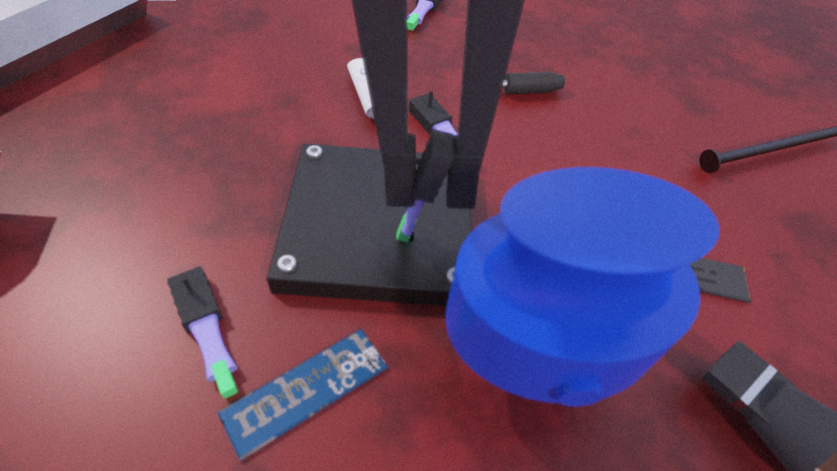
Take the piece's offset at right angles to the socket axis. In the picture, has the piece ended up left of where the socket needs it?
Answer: Yes
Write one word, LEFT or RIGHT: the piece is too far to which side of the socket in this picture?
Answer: LEFT
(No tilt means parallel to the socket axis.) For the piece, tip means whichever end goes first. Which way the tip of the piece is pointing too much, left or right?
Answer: It points too much to the left.
